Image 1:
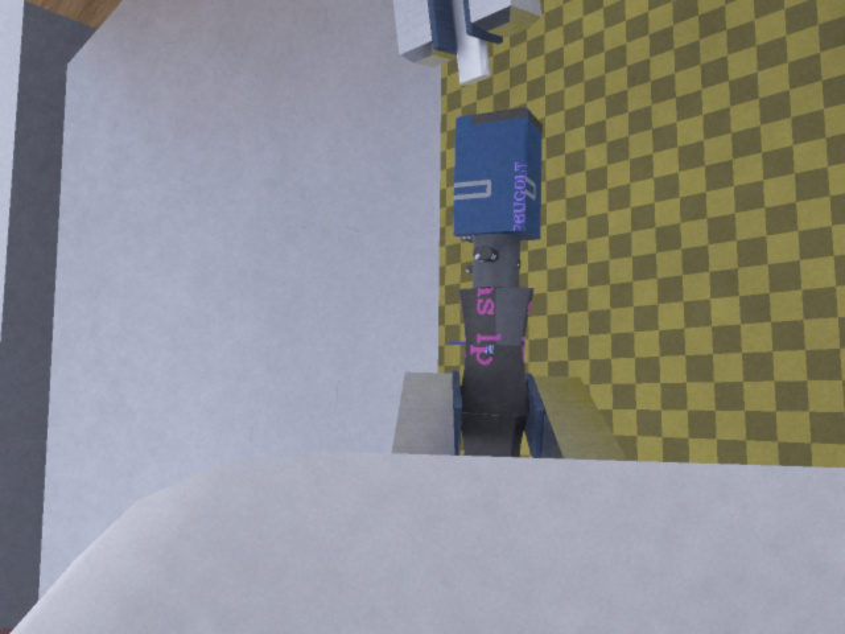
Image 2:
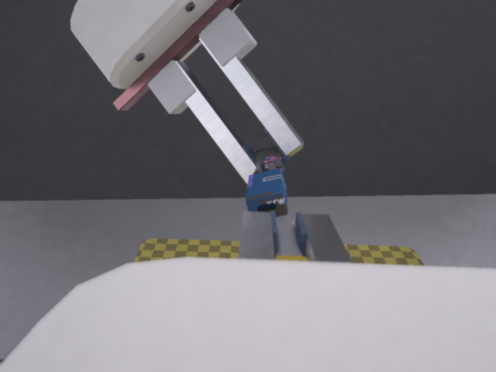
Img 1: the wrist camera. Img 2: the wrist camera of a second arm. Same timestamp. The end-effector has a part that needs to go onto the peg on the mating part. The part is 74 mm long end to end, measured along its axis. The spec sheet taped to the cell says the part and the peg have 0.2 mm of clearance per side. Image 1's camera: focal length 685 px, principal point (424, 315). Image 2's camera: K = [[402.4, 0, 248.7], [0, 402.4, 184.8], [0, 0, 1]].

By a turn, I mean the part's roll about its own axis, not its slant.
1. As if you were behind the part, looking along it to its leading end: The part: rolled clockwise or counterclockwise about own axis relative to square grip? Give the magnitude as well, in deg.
counterclockwise, 25°
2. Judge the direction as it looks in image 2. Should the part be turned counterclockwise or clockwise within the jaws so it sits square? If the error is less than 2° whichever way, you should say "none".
counterclockwise
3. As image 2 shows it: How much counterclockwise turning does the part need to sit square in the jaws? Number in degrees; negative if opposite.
25
